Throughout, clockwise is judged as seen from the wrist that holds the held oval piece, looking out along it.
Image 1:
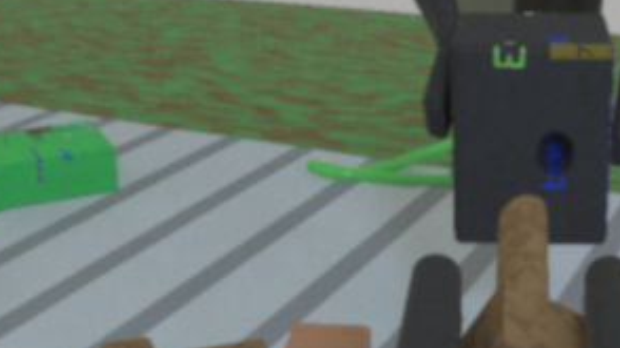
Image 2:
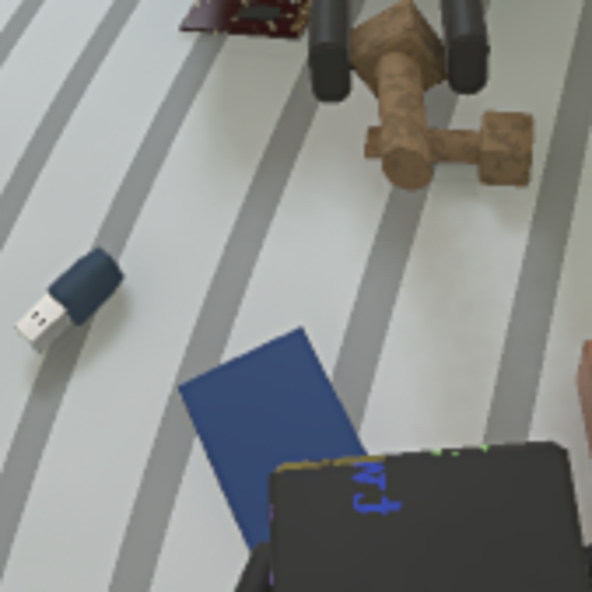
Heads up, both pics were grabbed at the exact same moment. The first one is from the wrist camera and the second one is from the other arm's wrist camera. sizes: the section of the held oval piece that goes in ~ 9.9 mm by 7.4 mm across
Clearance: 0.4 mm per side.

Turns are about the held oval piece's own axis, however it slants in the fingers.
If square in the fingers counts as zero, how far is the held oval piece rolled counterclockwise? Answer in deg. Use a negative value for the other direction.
-31
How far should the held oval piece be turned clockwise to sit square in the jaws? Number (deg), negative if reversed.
-31
